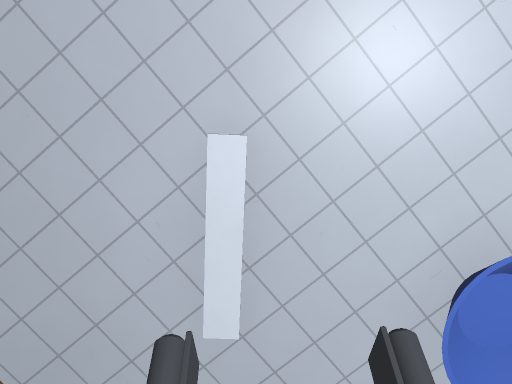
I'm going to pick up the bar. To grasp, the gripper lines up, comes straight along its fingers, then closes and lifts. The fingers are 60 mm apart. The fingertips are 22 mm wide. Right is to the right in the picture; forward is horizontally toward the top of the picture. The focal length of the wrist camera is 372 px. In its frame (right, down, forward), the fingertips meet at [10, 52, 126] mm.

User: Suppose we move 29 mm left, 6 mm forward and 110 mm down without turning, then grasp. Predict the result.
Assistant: It's held firmly, and lifts cleanly.

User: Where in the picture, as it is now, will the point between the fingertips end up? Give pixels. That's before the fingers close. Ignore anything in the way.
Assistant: [223, 235]

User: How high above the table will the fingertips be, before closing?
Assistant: 15 mm
